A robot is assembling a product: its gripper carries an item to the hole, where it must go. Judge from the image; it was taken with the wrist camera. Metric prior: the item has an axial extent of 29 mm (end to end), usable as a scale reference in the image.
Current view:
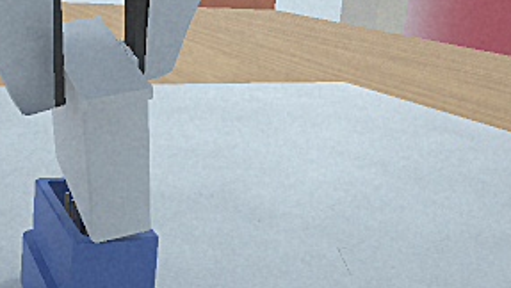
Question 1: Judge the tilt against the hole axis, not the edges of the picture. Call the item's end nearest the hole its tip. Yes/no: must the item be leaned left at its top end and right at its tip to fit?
no

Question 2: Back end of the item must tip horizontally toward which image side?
Right

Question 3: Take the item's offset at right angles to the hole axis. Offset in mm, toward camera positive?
4.3 mm

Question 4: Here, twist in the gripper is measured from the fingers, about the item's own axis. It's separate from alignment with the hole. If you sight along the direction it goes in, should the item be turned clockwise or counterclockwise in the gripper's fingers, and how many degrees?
Counterclockwise, 11 degrees

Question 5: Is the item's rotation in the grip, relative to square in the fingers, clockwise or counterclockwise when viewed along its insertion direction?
Clockwise

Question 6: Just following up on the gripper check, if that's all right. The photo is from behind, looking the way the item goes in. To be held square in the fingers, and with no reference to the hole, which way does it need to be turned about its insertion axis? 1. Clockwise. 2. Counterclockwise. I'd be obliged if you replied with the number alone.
2

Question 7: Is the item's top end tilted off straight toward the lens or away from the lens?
Toward the lens, 18 degrees.

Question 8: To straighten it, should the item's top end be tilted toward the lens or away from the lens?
Away from the lens, 18 degrees.

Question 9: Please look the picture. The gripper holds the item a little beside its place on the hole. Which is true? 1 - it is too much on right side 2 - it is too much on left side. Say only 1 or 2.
1
